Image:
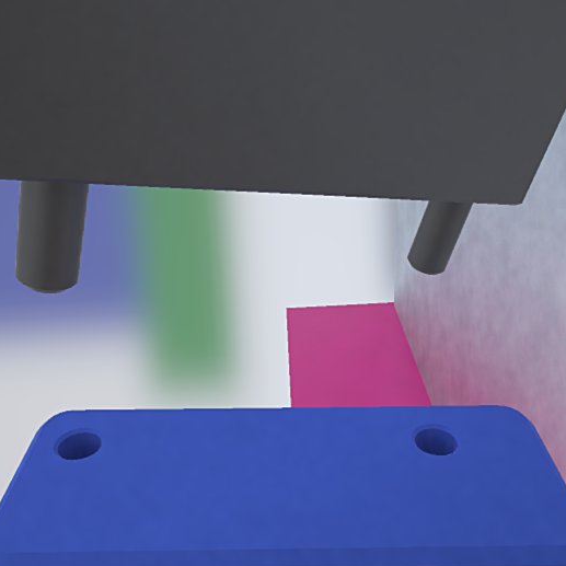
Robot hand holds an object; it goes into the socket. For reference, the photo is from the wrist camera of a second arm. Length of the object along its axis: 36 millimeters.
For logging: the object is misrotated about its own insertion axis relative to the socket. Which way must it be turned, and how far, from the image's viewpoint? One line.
clockwise 32.2 degrees

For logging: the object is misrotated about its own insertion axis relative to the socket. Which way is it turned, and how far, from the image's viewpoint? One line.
counterclockwise 32.2 degrees

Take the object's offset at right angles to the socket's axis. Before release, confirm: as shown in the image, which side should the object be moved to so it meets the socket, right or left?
Left

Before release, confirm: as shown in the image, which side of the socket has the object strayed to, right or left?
Right

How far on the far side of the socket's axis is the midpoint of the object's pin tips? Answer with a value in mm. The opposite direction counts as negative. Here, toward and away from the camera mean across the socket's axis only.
-3

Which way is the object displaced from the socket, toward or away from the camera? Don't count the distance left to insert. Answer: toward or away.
toward
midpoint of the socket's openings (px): (258, 441)
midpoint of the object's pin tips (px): (272, 273)
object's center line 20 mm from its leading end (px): (334, 55)
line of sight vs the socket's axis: 50.2°
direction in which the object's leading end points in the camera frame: [-0.26, 0.84, 0.48]
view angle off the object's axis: 65.5°
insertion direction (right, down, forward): [0.00, 0.87, 0.50]
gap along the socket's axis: 23 mm
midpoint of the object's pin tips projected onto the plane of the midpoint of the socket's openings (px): (276, 457)
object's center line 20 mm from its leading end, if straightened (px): (268, 46)
